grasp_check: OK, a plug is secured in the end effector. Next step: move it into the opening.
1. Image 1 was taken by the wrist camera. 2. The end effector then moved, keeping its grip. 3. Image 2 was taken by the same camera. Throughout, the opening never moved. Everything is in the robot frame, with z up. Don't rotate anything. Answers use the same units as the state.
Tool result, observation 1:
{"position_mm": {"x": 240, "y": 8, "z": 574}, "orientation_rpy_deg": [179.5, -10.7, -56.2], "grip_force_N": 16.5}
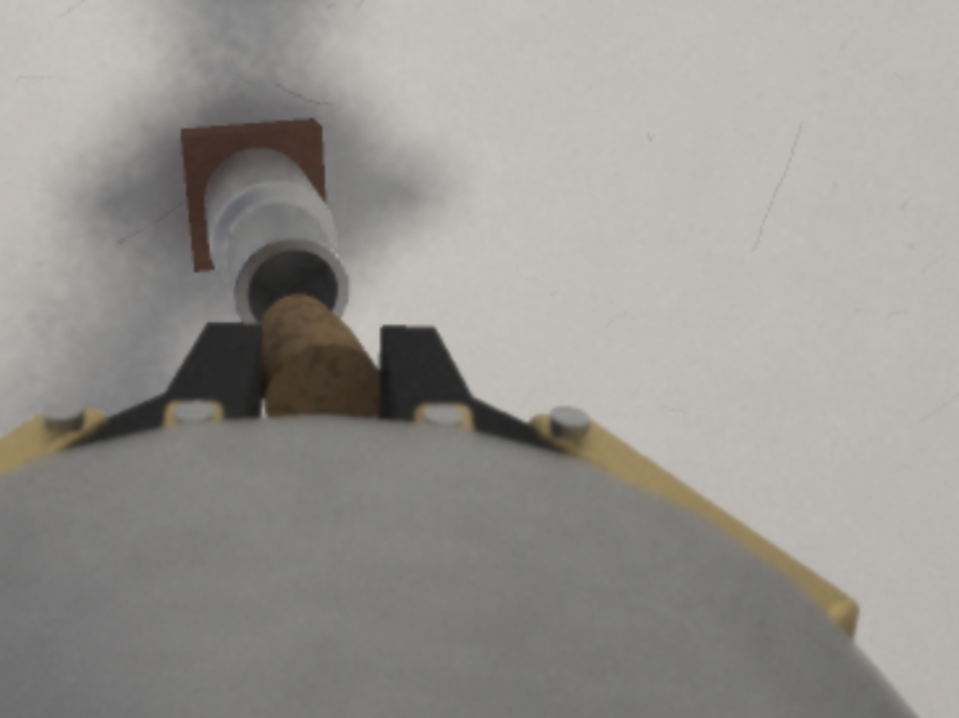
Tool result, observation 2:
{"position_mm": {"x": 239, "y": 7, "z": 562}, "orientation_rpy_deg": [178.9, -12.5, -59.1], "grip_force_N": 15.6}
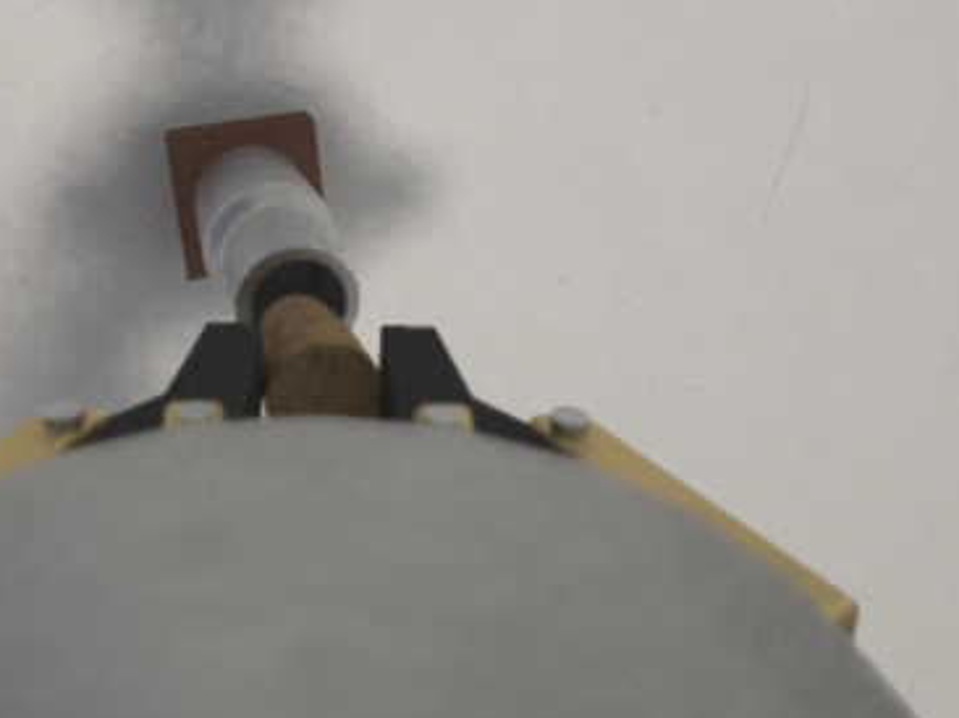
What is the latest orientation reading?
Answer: [178.9, -12.5, -59.1]

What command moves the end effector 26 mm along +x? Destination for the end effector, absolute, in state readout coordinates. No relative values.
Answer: {"x": 265, "y": 7, "z": 562}
